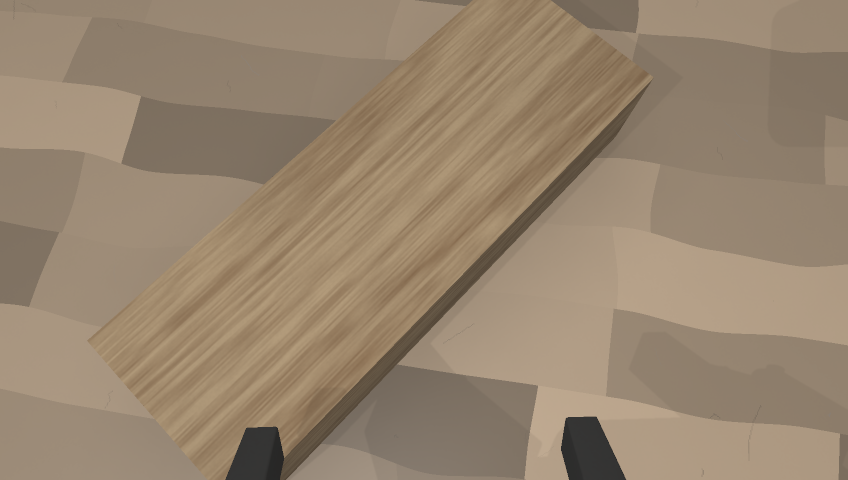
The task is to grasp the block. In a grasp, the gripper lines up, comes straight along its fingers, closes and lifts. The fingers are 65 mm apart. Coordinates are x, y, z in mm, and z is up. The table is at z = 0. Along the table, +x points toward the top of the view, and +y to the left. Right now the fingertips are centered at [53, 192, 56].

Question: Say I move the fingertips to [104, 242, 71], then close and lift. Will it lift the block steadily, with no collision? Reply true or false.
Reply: false
